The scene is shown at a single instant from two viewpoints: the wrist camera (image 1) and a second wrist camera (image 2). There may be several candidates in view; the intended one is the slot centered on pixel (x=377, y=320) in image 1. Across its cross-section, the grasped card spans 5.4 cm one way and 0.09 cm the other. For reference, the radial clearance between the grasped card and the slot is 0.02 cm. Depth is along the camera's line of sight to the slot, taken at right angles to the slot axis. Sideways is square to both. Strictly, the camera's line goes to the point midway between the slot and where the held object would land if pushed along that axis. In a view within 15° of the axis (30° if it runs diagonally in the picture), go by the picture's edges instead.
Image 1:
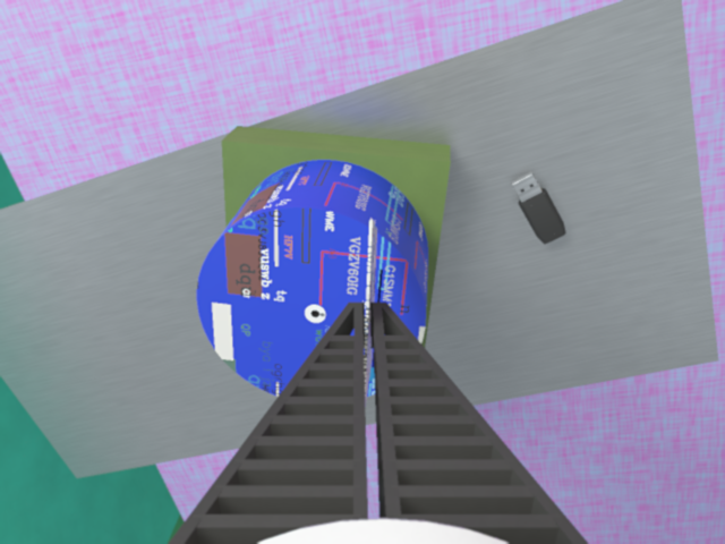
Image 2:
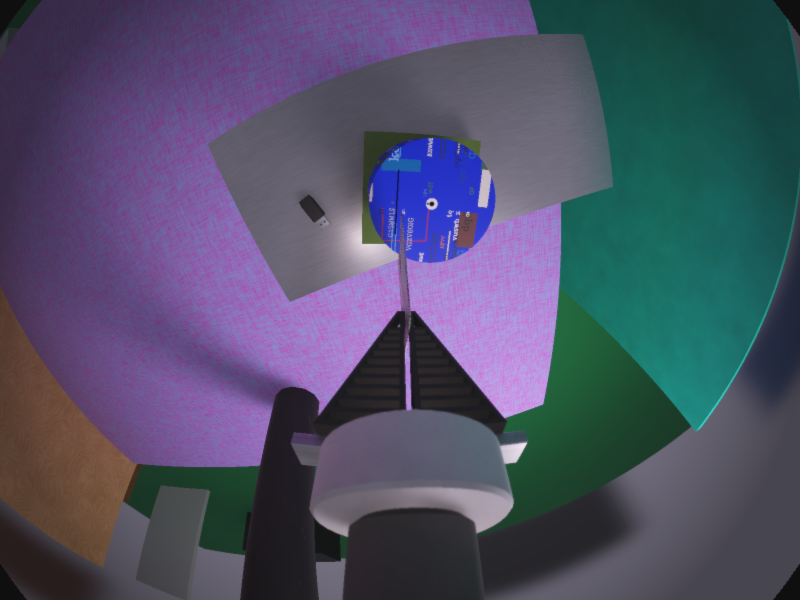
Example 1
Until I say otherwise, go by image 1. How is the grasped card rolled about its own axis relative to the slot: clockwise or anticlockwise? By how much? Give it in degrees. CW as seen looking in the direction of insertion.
anticlockwise, 3.2°
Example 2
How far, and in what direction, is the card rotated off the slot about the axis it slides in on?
3.2 degrees counterclockwise
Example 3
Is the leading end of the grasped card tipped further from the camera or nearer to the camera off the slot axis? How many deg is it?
further, 26.9°
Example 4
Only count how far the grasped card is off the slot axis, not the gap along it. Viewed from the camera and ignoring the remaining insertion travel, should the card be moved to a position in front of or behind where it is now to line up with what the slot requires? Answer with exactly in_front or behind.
behind
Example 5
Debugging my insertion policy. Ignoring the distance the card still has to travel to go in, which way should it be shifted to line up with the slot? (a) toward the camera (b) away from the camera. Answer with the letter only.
b
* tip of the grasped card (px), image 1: [373, 294]
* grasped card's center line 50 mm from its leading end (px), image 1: [370, 305]
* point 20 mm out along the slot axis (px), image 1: [372, 346]
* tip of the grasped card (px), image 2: [399, 239]
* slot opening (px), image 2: [396, 202]
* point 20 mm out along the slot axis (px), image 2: [399, 207]
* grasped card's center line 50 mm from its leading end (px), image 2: [403, 292]
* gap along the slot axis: 19.2 mm
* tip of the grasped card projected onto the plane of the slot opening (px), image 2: [397, 232]
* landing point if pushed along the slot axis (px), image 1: [377, 272]
